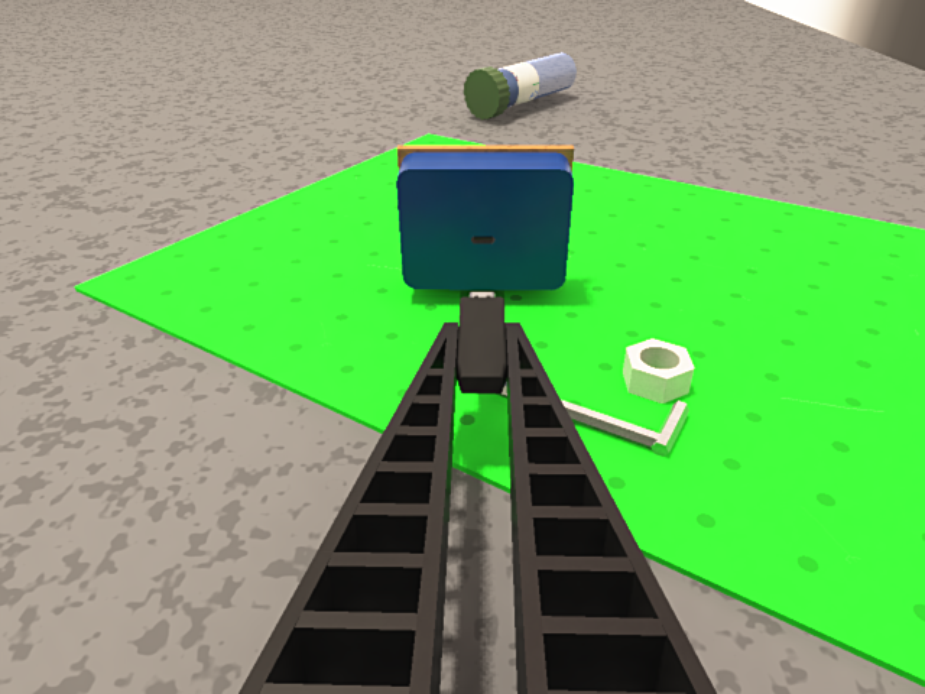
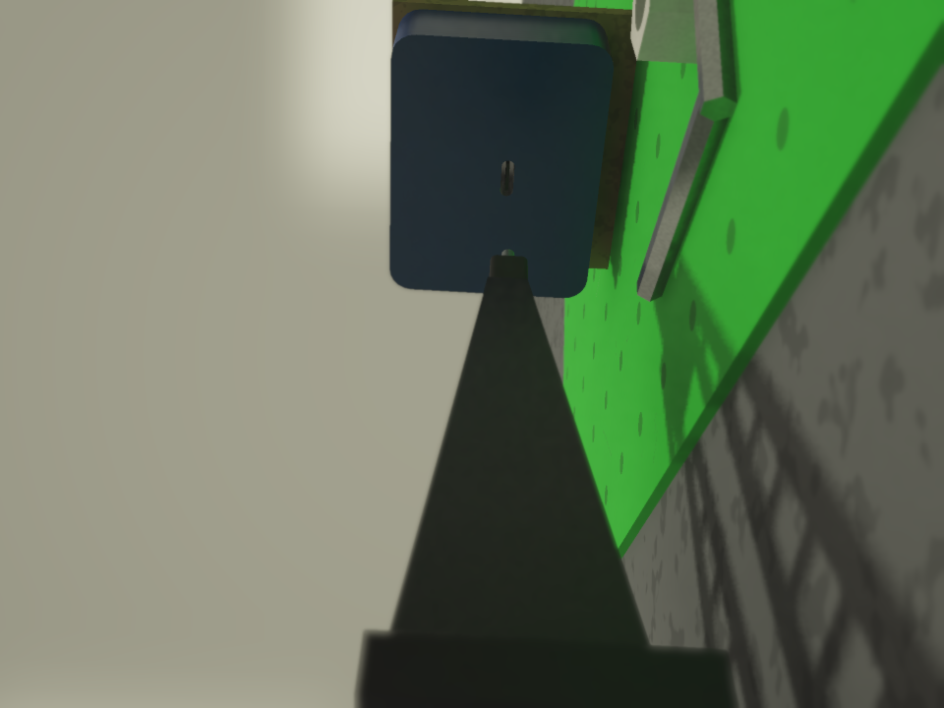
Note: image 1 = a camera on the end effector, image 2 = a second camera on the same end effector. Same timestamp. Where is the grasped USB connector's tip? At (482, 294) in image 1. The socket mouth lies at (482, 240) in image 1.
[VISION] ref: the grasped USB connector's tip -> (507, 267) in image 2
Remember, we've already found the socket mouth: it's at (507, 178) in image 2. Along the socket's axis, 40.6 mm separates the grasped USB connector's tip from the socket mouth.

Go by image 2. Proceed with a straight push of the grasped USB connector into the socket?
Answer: Yes. It's lined up and straight, so guide it straight in.
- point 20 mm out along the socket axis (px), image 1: (482, 264)
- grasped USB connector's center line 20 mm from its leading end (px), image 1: (482, 328)
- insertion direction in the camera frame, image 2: [0.03, -0.56, 0.83]
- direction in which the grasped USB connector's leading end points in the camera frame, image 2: [0.03, -0.56, 0.83]
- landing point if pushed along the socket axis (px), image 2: (507, 178)
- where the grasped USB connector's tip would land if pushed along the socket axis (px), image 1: (482, 240)
